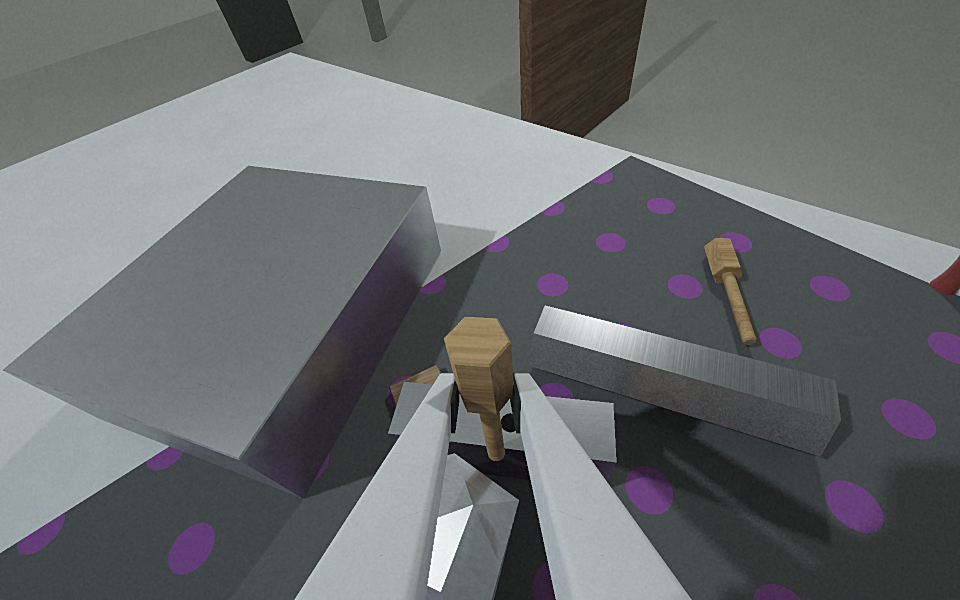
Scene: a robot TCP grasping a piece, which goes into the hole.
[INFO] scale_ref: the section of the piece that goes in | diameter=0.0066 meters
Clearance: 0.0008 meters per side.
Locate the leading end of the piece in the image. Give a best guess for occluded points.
[496, 453]
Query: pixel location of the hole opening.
[510, 422]
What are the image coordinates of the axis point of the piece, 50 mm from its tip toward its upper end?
[485, 388]
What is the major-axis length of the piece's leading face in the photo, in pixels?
13 px
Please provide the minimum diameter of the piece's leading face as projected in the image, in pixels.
13 px
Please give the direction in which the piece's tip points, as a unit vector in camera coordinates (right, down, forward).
[0.10, 0.67, 0.74]
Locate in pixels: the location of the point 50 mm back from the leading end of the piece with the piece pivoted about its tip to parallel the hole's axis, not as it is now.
[485, 393]
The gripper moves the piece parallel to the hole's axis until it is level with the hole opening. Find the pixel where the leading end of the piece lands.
[496, 454]
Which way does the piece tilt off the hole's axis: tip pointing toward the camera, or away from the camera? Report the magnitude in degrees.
toward, 2°
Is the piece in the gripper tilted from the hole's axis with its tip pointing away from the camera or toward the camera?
toward
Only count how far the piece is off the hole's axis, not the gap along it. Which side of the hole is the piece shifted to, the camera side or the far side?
The camera side, 12.1 mm.
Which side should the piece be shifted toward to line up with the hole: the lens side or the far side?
the far side
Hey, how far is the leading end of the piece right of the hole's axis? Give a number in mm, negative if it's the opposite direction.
-7.1
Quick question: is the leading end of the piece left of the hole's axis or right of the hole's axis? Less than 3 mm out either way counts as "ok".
left
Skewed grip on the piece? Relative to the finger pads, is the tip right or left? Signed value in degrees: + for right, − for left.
+6
